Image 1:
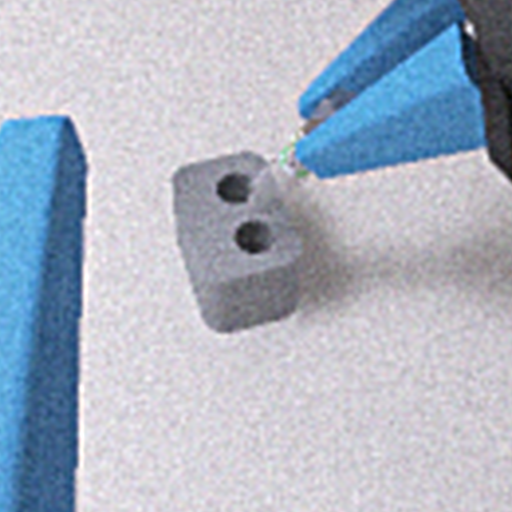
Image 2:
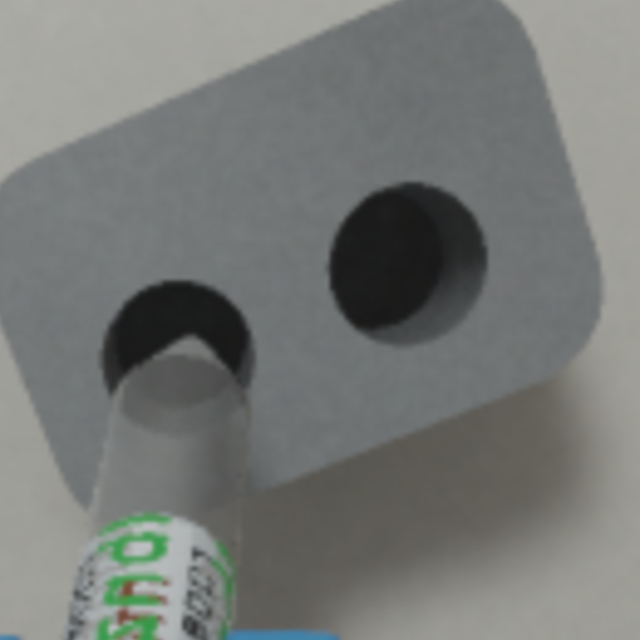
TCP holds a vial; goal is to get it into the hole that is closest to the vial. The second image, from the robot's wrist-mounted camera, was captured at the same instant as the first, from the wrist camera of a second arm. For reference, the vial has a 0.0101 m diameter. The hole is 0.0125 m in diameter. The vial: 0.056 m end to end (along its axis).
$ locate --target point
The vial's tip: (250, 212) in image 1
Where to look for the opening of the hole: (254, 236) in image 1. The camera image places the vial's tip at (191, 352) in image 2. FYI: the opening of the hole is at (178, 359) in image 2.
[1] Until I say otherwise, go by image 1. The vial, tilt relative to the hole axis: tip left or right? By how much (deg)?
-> 26 deg left
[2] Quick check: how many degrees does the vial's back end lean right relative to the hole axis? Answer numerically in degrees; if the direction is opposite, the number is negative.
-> +26
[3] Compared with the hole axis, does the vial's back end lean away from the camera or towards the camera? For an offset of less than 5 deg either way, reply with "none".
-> Towards
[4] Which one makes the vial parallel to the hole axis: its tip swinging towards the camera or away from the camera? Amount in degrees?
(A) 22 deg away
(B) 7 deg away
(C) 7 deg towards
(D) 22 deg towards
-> C
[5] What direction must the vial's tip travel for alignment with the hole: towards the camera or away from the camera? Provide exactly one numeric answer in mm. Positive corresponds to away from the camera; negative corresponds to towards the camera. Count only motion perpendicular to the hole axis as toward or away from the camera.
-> -1.2
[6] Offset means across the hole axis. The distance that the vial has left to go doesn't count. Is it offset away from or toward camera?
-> Away
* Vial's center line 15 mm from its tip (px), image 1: (274, 186)
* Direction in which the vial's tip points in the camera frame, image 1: [-0.45, 0.48, 0.75]
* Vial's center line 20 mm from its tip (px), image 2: (167, 506)
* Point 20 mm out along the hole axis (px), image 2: (175, 381)
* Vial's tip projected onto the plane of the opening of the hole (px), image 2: (191, 343)
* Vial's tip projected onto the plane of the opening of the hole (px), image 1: (250, 233)
